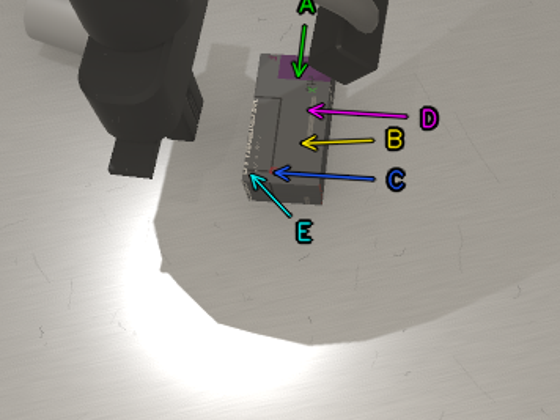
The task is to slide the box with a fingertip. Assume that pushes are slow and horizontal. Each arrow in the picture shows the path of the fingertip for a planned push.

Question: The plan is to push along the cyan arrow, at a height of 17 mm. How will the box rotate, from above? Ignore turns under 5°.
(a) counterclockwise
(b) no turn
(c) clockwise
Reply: c
